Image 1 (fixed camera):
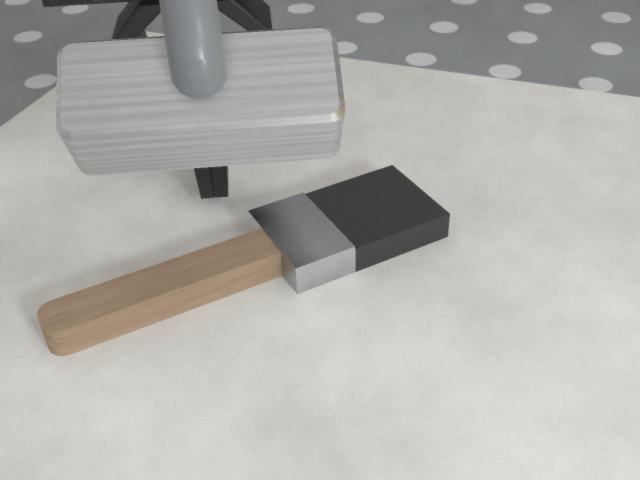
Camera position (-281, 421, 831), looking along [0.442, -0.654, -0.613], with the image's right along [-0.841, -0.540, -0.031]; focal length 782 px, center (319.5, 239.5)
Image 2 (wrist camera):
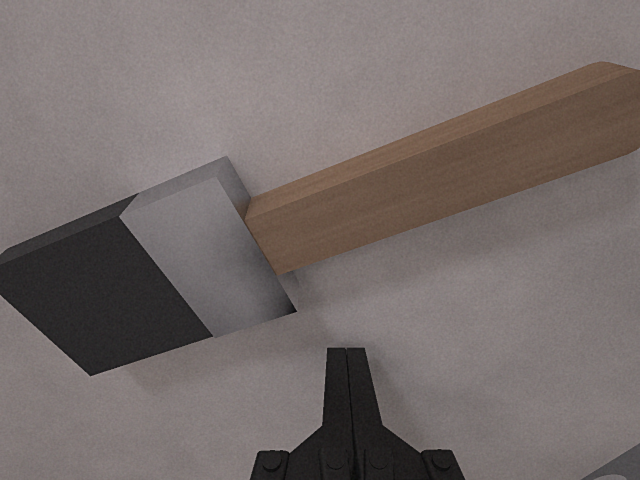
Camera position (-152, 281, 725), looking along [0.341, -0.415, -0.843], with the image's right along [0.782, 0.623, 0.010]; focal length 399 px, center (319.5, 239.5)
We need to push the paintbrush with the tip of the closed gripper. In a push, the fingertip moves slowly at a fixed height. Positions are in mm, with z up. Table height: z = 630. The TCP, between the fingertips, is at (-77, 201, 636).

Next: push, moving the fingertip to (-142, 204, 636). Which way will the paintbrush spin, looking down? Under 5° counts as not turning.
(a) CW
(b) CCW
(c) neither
a

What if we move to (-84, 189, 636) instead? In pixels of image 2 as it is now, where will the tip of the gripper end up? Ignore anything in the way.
(305, 381)

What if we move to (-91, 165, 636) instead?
(250, 407)
